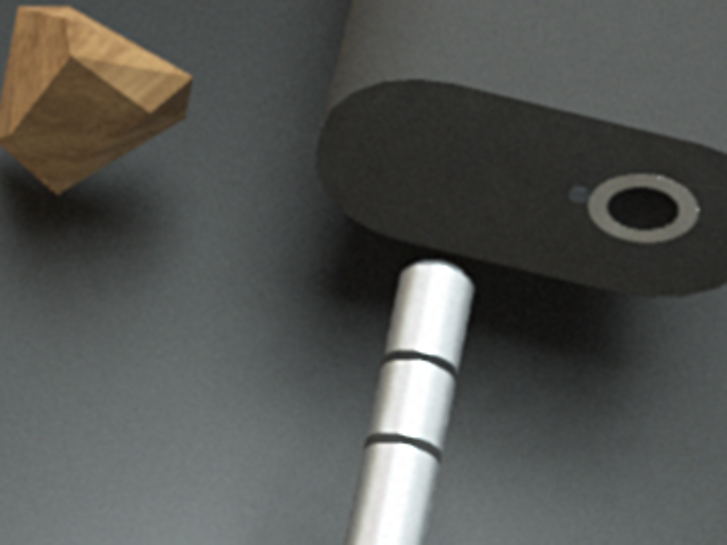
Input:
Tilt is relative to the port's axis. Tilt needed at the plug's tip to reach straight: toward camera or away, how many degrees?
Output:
Away, 7°
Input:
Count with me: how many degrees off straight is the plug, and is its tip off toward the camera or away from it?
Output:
7 degrees, toward the camera.
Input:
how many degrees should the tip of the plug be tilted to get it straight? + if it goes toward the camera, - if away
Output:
-7°
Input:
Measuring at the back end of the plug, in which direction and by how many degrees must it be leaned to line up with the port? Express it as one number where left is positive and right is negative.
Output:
-2°
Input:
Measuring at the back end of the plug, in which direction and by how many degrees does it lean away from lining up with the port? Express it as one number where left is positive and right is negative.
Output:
+2°
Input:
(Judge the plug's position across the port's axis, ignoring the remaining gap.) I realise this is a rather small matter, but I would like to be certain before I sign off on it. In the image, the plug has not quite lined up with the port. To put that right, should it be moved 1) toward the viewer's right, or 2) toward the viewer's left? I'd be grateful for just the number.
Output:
1
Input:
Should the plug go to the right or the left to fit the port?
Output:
It should go to the right.
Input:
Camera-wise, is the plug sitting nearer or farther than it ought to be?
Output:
nearer
